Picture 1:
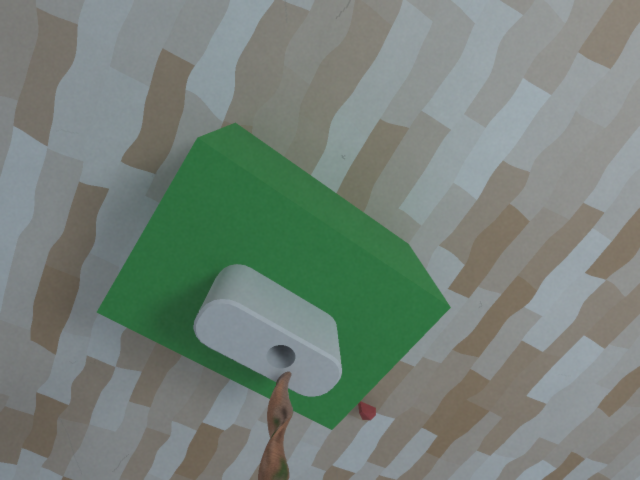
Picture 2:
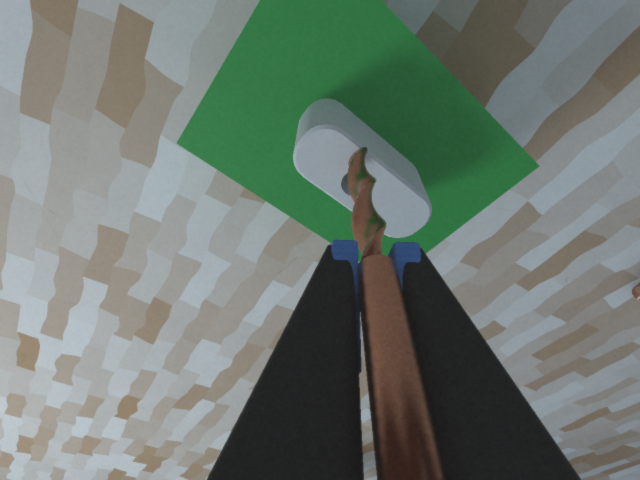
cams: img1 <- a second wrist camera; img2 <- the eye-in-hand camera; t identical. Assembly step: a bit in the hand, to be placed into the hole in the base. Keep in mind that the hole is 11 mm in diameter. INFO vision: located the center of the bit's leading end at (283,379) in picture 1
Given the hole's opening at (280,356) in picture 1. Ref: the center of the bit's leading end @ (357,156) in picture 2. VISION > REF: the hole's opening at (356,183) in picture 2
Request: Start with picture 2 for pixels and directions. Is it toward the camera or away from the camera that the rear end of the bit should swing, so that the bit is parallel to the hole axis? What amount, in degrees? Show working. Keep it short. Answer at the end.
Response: Leading end at (357,156)
50 mm back along its center line: (373,249)
If it were straight, that would be at (371,247)
The difference has a component of 1.5 px away from the camera
At about 3.2 px/mm, that's 1.5 / 3.2 = 0.5 mm
Its rear end leans asin(0.5 / 50) = 1° that way, so its leading end points toward the camera
So: Toward, 1°

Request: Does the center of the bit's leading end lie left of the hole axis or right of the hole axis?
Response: Right

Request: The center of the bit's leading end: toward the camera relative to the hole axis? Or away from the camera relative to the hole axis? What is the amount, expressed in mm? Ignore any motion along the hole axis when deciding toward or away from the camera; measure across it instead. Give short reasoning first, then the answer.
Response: Picture 2: leading end at (357,156), hole at (356,183)
Picture 1: leading end at (283,379), hole at (280,356)
Let g be the gap along the axis, d the offset away from picture 2's camera, and s the offset to the right in picture 2
s ≈ 1.9 mm
In picture 2 it looks -9.1 mm out along the axis: 0.49 g + 0.87 d - 0.01 s = -9.1
In picture 1 it looks 8.2 mm out along the axis: 0.64 g - 0.72 d + 0.27 s = 8.2
Solving: g = 0.2 mm, d = -10.5 mm
So: Toward, 10.5 mm

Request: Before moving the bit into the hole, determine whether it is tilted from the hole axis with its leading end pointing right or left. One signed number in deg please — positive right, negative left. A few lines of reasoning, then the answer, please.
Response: Leading end at (357,156)
50 mm back along its center line: (373,249)
If it were straight, that would be at (371,247)
The difference has a component of 1.5 px right
At about 4.2 px/mm, that's 1.5 / 4.2 = 0.4 mm
Its rear end leans asin(0.4 / 50) = 0° that way
So: 0
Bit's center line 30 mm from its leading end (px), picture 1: (276,449)
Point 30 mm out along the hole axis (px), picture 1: (273,424)
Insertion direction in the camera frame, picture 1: [-0.03, -0.37, 0.93]
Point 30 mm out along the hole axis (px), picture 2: (362,232)
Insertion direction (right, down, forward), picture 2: [0.01, -0.61, 0.79]
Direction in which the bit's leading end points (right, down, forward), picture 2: [0.00, -0.62, 0.78]
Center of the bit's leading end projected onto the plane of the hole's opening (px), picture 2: (357,156)
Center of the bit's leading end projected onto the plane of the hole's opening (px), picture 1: (283,379)

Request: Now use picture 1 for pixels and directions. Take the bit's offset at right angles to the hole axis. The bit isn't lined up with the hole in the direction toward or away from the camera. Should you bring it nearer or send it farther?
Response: Nearer

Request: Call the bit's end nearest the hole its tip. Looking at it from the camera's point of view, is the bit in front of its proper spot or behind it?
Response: behind
